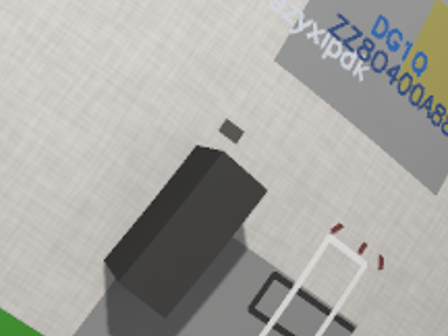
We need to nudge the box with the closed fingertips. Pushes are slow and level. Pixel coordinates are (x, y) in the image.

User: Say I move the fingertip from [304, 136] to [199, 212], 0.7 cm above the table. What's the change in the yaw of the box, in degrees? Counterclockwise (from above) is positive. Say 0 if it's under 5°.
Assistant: 0
